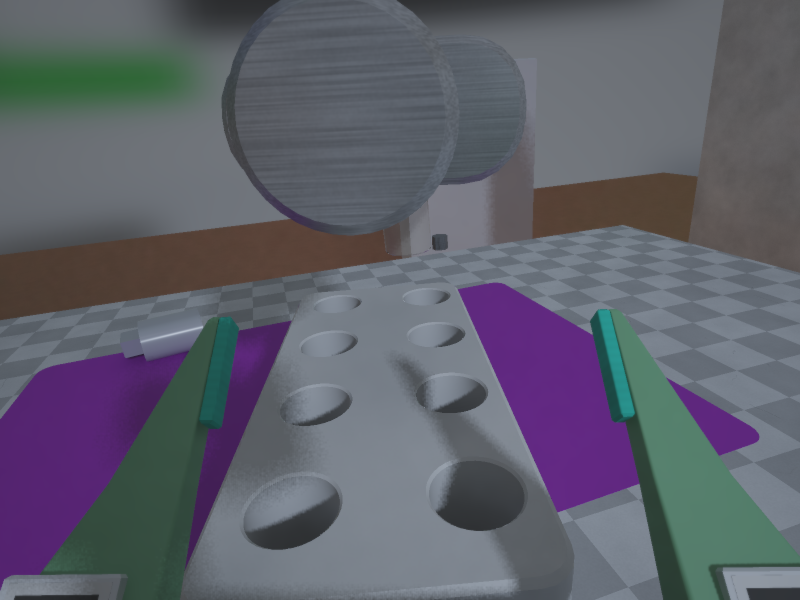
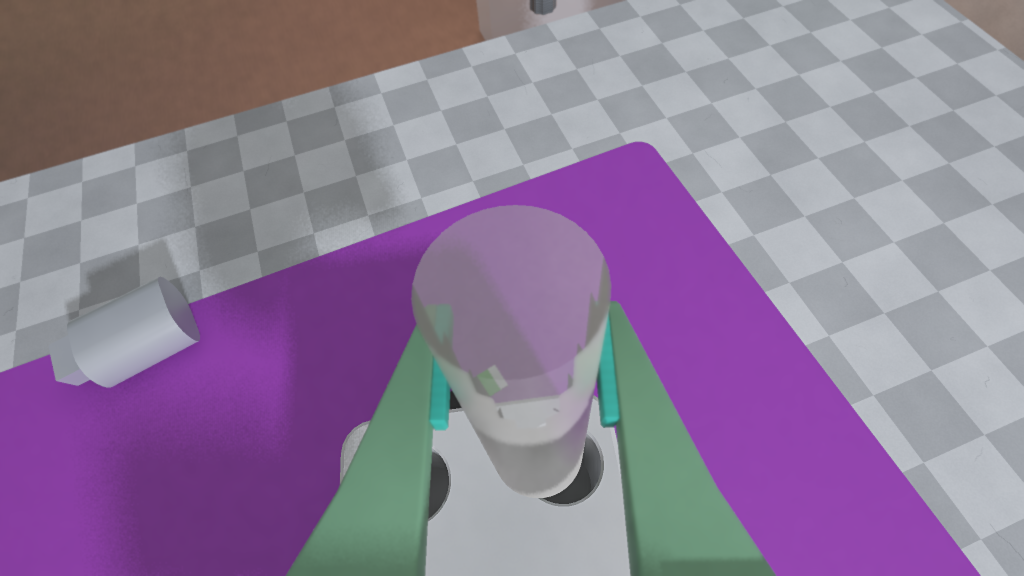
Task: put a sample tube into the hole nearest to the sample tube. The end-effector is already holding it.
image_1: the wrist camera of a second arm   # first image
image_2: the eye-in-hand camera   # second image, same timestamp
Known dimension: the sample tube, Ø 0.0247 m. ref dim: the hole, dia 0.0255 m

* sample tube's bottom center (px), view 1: [408, 250]
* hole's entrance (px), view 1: [426, 296]
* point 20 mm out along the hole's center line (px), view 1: [424, 261]
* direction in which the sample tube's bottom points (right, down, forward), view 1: [0.10, 0.93, 0.36]
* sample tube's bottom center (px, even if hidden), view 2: [537, 451]
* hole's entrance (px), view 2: [561, 461]
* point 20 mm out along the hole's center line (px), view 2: [563, 447]
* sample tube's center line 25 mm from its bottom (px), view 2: [533, 428]
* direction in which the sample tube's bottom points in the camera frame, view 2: [0.08, 0.48, 0.87]
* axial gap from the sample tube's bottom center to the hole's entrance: 27.7 mm
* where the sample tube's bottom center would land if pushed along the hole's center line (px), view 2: [538, 470]
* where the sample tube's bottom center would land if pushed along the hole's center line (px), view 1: [412, 298]
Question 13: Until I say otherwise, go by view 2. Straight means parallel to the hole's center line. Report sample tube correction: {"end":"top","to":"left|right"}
{"end":"top","to":"right"}
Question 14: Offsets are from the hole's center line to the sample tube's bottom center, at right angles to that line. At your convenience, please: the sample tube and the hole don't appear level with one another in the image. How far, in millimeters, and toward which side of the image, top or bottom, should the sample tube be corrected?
Toward the top, 2.6 mm
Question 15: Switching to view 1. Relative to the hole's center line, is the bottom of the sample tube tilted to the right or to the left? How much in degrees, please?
2° right
